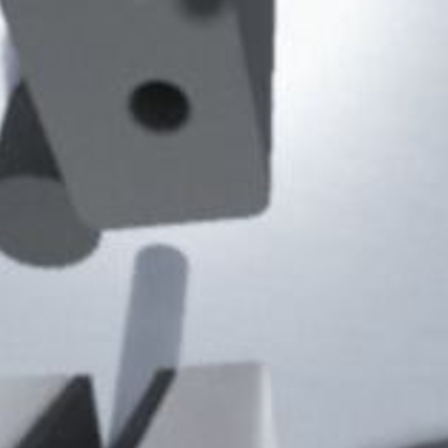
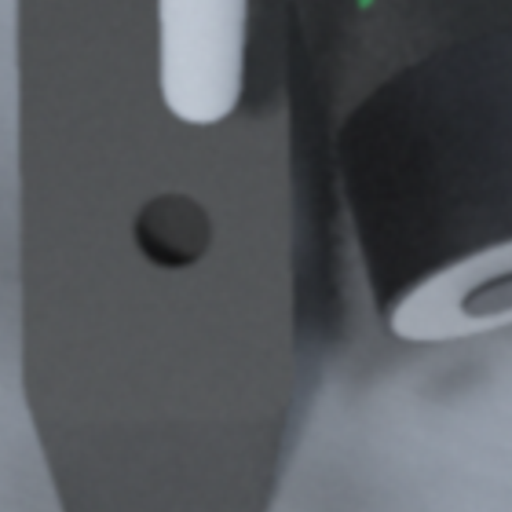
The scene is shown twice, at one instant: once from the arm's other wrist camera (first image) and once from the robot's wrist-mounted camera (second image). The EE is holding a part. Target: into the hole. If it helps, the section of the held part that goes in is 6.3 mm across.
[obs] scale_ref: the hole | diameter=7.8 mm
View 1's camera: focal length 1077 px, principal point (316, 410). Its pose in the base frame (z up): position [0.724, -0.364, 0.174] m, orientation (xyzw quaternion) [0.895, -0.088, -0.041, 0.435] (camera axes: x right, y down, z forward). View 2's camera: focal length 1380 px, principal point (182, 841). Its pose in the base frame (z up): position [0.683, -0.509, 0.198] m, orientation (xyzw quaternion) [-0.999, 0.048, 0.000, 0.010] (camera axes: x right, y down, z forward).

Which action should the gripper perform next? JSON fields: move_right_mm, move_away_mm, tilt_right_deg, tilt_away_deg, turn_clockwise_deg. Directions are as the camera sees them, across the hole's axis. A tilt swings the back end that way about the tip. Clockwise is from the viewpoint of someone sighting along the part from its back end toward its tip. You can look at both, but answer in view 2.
{"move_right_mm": -2.5, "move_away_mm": 1.0, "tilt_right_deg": 0, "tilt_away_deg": 0, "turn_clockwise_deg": 0}
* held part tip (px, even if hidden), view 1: (162, 258)
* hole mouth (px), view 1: (159, 107)
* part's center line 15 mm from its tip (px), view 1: (150, 358)
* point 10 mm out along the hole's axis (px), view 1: (152, 157)
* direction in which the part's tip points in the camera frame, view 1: [0.00, -0.79, 0.62]
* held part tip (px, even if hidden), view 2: (201, 89)
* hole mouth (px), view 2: (173, 227)
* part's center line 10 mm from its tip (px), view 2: (203, 14)
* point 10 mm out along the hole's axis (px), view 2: (172, 179)
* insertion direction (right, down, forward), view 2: [0.00, 0.02, 1.00]
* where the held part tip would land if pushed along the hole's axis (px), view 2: (197, 237)
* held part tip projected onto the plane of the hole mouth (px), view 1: (180, 113)
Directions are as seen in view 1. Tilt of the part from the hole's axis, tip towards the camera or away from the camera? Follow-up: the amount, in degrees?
0°
